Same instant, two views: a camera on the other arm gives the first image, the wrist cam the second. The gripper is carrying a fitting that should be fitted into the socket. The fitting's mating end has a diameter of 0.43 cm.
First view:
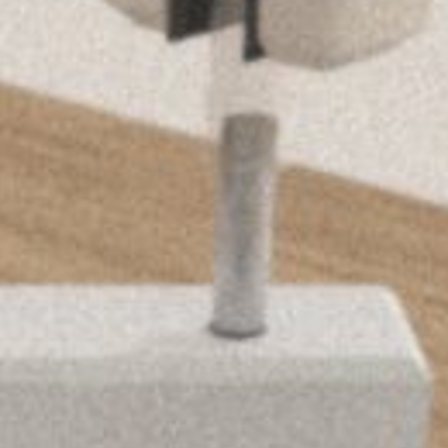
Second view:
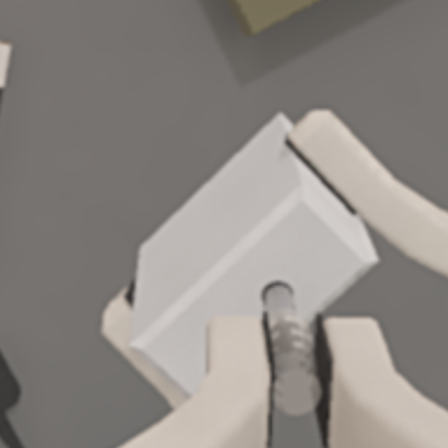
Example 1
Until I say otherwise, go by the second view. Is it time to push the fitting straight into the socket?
Yes. It's lined up and straight, so slide it straight in.
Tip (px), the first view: (238, 321)
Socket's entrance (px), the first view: (236, 327)
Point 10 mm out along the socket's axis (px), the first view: (243, 208)
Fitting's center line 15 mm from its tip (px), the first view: (249, 138)
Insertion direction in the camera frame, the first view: [0.00, 0.88, 0.48]
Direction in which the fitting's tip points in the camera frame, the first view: [0.01, 0.88, 0.48]
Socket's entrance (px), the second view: (277, 296)
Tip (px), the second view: (278, 298)
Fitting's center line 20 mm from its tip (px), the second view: (288, 348)
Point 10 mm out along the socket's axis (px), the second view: (281, 320)
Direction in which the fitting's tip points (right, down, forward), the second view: [0.02, -0.36, 0.93]
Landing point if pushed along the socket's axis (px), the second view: (278, 296)
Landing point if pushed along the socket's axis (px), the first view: (237, 328)
